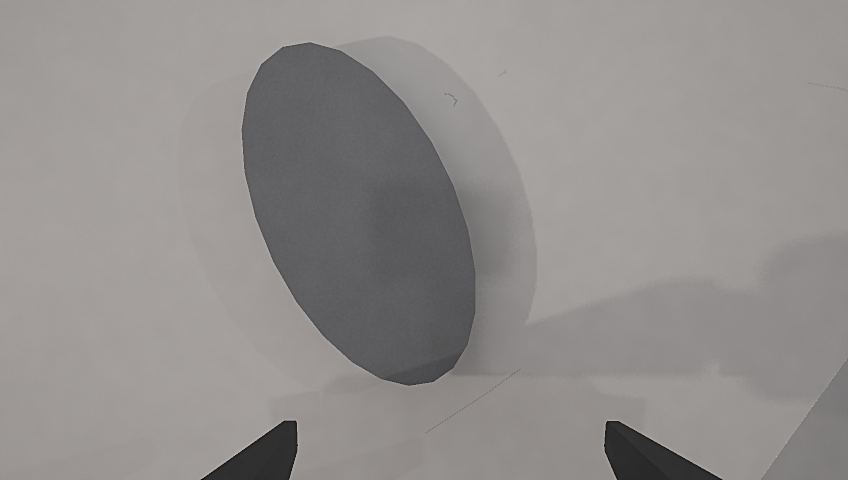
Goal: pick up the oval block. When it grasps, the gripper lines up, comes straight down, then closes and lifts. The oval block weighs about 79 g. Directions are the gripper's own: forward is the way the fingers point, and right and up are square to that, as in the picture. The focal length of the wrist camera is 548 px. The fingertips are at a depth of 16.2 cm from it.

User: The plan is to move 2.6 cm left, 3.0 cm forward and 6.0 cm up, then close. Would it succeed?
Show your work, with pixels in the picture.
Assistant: Open fingertips: (232, 216) and (508, 218)
Their height above the table: 0.6 cm
Way in: clear.
The fingers overlap it by 1.1 cm from their tips.
Width at the pads: 6.7 cm
Once gripped, the pads press on it about 10° from head-on.
Weight: about 79 g
Center of mass: (364, 220), 0.1 cm horizontally from the middle of where it's gripped
The pads can hold that.
Answer: Yes

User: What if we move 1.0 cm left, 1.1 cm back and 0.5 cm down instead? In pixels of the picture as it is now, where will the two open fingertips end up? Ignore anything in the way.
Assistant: (253, 469) and (580, 470)

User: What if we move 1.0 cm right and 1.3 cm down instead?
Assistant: (332, 475) and (635, 475)
